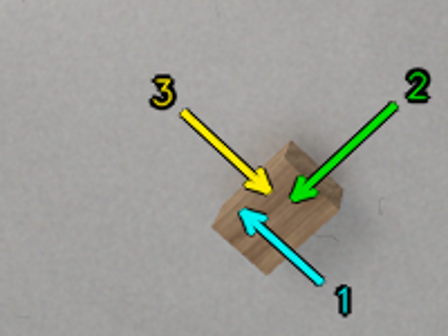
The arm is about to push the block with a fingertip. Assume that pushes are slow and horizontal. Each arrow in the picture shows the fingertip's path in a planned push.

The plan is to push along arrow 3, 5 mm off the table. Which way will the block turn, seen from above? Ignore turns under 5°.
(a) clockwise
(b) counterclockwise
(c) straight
c
